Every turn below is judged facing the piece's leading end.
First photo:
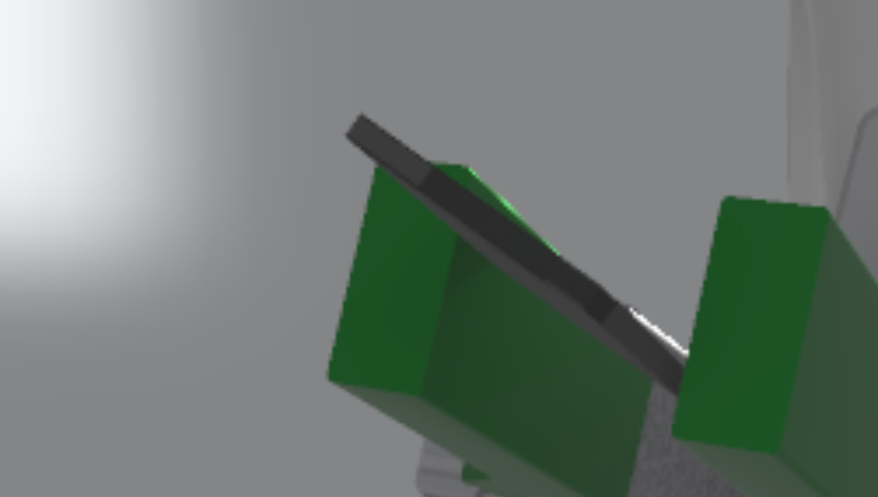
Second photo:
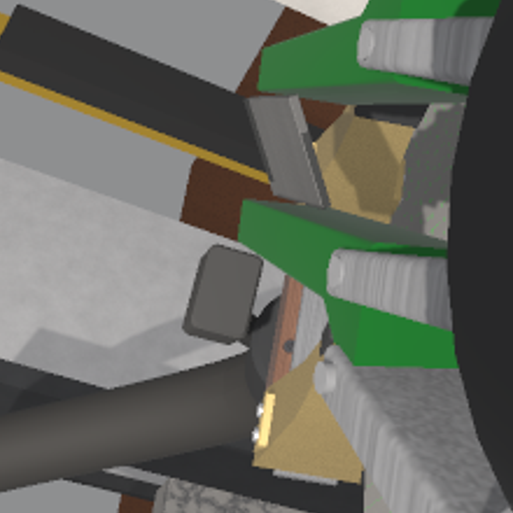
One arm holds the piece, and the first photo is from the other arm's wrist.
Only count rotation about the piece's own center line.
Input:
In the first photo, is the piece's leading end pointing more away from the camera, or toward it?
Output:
toward
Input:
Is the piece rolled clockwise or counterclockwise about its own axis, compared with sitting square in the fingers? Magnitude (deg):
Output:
25.9° clockwise
